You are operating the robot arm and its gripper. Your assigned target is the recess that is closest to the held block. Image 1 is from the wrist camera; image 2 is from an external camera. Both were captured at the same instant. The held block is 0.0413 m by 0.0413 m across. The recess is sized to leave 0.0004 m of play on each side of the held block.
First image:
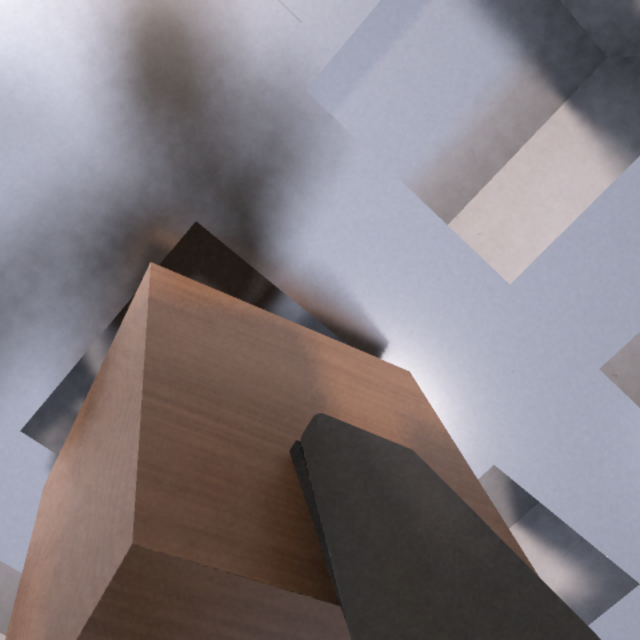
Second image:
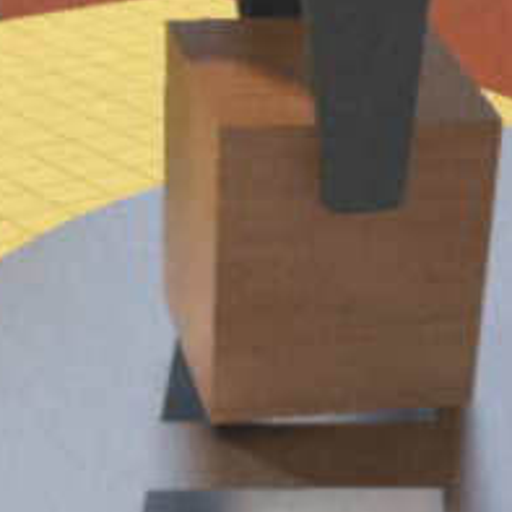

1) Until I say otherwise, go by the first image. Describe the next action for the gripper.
Swing the held block's back end 7 degrees closer to the camera, pivoting on its leading end. Turn it 15 degrees clockwise, as seen from its back end. Move the held block 0.7 mm left and 1.7 mm closer to the camera. Then slide it straight in.
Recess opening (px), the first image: (213, 410)
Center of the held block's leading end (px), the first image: (221, 430)
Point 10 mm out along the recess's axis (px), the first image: (218, 445)
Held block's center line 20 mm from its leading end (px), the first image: (233, 530)
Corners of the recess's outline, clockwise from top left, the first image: (196, 220), (402, 390), (227, 563), (19, 431)
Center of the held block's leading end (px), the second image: (312, 348)
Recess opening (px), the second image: (302, 365)
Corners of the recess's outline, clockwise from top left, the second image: (180, 315), (428, 315), (437, 421), (159, 422)
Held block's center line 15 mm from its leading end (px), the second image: (317, 264)
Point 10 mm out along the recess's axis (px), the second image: (300, 308)
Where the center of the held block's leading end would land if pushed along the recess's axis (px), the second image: (313, 367)
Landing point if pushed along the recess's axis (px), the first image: (219, 419)

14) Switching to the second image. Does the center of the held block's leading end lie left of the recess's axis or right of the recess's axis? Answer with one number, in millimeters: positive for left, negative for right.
-1.8

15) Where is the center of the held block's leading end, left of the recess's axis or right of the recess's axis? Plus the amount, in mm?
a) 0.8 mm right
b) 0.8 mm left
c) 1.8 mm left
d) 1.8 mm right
d
